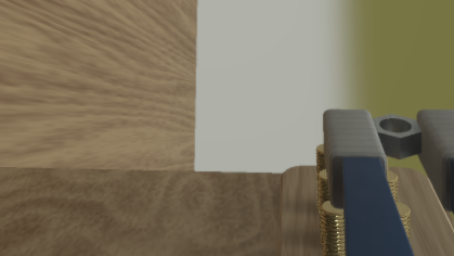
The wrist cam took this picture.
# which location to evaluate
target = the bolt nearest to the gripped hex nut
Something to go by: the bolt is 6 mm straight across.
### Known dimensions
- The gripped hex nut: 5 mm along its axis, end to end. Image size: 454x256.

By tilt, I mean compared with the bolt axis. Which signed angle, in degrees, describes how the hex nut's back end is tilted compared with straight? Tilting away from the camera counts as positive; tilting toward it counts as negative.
-4°
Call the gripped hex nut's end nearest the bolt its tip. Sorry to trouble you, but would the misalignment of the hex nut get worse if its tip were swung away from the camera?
Yes
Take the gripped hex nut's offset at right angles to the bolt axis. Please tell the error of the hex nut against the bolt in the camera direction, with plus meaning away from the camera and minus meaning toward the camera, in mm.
-2.4 mm
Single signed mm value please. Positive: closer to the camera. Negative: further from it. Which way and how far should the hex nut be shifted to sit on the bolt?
-2.4
